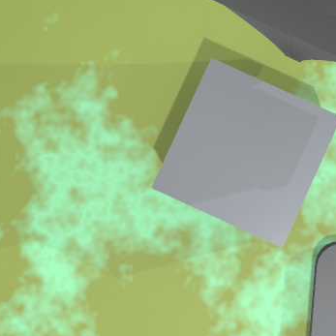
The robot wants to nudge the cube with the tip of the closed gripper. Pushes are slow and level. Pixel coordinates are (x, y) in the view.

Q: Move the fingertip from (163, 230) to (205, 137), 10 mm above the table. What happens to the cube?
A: It slides, and turns clockwise by about 30° (seen from above).
